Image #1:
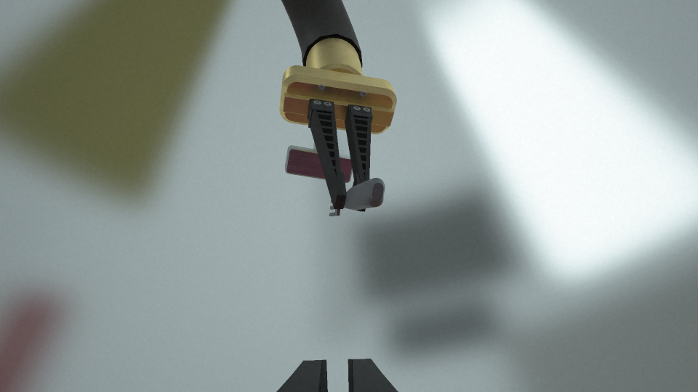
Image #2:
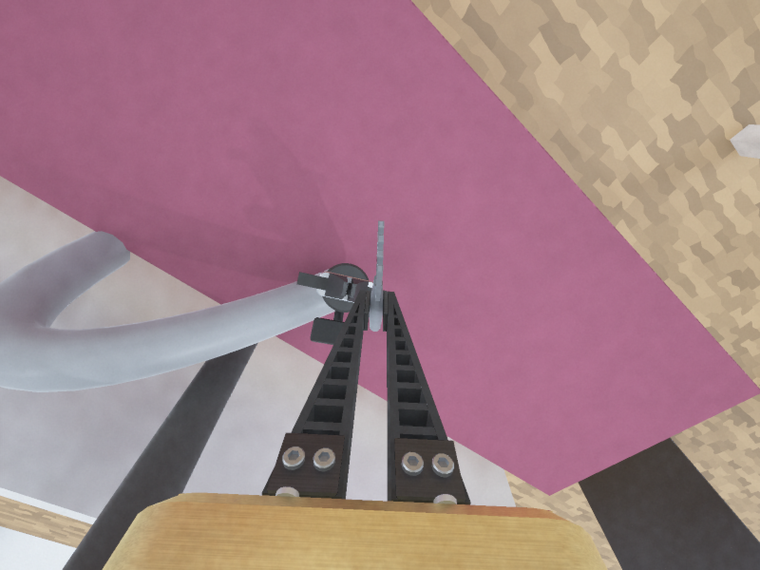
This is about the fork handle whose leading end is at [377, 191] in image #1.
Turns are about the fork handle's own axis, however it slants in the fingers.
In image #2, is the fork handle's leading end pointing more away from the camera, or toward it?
Away
